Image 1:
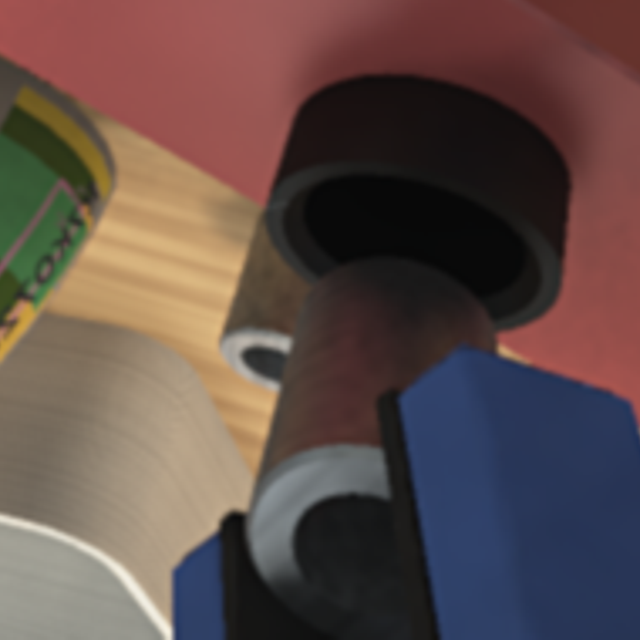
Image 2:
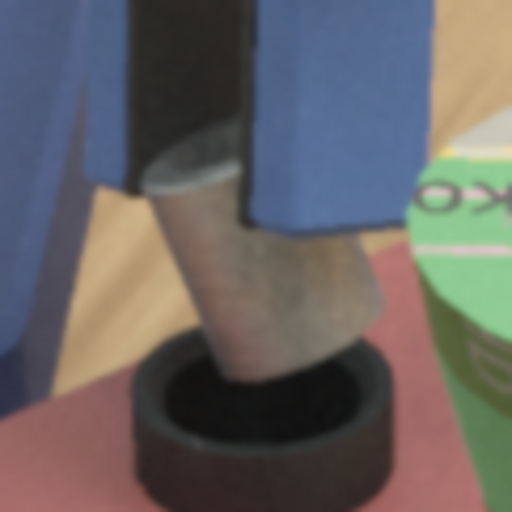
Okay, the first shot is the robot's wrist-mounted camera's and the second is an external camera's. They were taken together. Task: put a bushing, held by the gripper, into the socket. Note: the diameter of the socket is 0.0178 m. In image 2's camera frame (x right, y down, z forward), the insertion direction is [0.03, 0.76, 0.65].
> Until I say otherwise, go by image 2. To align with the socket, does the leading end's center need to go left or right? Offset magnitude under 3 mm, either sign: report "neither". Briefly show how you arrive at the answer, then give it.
Leading end at (303, 335), socket at (262, 383)
Gap along the axis ≈ 5.5 mm
Pushed straight in, it lands at (304, 388)
Its miss has a component of 42.1 px right
Scale that way ≈ 11.32 px/mm
Offset = 42.1 / 11.32 = 3.7 mm
Final answer: Left

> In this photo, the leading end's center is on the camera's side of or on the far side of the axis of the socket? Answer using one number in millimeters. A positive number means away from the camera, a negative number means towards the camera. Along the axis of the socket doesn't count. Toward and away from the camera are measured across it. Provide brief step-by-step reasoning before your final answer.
Image 2: leading end at (303, 335), socket at (262, 383)
Image 1: leading end at (395, 345), socket at (408, 253)
Let g be the gap along the axis, d the offset away from image 2's camera, and s the offset to the right in image 2
s ≈ 3.7 mm
In image 2 it looks 4.1 mm out along the axis: 0.85 g + 0.53 d = 4.1
In image 1 it looks 0.5 mm across the axis (right is positive): 0.92 d + 0.39 s = 0.5
Solving: g = 5.5 mm, d = -1.0 mm
Final answer: -1.0

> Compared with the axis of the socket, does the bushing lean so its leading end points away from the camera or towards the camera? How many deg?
12° towards

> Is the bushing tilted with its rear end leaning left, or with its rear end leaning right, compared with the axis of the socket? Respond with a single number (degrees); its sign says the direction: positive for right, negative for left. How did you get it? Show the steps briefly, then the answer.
Leading end at (303, 335)
10 mm back along its center line: (259, 233)
If it were straight, that would be at (301, 234)
The difference has a component of 41.4 px left
At about 11.6 px/mm, that's 41.4 / 11.6 = 3.6 mm
Its rear end leans asin(3.6 / 10) = 21° that way, so its leading end points right
Final answer: -21
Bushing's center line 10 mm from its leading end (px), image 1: (382, 448)
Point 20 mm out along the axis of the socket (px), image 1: (351, 529)
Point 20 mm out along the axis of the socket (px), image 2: (256, 183)
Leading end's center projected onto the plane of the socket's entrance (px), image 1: (409, 279)

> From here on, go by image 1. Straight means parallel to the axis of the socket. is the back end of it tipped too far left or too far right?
right
